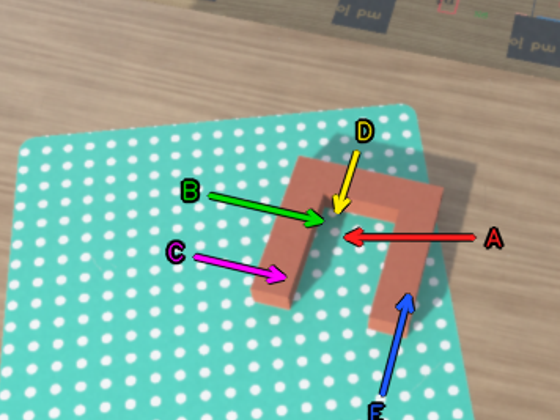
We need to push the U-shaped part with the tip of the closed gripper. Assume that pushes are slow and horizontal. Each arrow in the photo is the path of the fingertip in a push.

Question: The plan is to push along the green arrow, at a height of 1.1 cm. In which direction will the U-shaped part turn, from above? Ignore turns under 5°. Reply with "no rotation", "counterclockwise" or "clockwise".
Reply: no rotation
